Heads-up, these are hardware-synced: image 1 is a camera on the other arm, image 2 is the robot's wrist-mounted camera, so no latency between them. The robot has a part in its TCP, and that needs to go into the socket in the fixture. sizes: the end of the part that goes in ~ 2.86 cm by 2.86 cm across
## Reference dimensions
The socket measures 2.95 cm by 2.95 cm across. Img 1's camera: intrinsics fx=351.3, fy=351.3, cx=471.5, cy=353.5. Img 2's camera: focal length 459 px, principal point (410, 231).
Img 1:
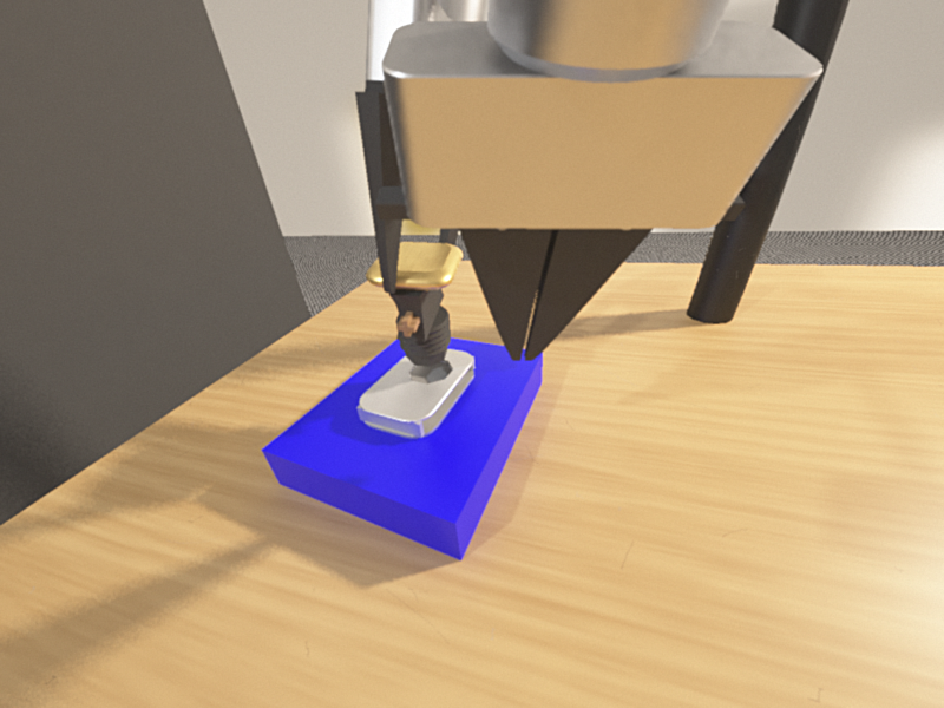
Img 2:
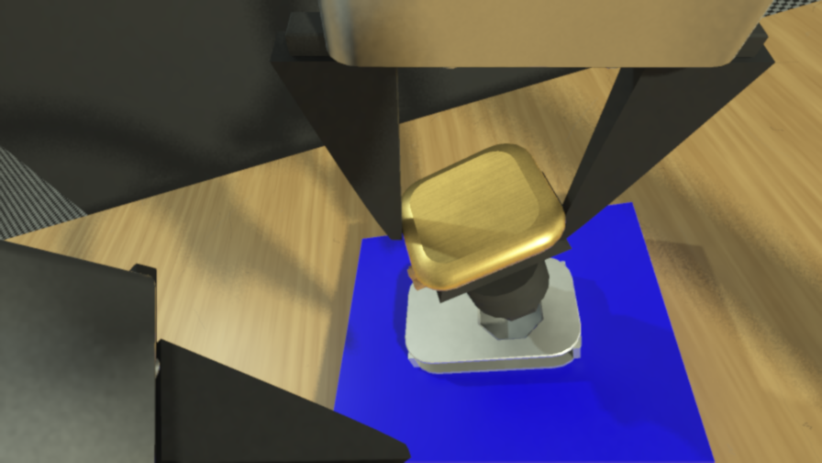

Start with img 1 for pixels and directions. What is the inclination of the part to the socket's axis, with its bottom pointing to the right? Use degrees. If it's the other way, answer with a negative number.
-2
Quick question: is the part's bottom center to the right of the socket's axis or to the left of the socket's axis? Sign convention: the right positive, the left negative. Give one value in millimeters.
-1
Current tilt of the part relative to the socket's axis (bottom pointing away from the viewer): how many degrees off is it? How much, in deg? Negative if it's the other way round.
+8
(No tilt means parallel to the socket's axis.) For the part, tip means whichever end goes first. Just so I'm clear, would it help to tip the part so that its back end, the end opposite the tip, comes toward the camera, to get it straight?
No
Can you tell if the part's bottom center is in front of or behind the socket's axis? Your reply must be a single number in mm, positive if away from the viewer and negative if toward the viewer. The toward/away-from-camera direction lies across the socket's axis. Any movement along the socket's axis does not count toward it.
+5
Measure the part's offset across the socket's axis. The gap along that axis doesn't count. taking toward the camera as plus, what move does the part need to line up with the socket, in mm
+5 mm
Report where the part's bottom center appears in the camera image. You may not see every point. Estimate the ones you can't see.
(427, 353)
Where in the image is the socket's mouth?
(430, 370)
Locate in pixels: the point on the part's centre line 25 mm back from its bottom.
(423, 325)
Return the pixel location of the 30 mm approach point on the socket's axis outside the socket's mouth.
(424, 334)
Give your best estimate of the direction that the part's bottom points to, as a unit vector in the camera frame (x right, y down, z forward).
[0.01, 0.79, 0.62]
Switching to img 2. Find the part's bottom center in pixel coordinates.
(512, 291)
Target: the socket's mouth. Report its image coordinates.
(509, 309)
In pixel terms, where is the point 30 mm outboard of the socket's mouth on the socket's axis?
(500, 276)
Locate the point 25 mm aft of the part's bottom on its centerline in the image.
(501, 267)
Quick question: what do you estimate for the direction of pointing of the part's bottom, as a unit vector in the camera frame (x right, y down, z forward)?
[0.37, 0.51, 0.77]
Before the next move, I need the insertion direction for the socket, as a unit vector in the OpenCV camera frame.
[0.29, 0.61, 0.74]
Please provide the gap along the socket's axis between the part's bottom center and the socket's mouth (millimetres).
11
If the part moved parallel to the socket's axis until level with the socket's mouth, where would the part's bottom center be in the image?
(515, 303)
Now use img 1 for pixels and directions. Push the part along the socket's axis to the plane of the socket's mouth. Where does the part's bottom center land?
(429, 367)
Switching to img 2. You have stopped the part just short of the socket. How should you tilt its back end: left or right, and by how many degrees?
Right, 6°
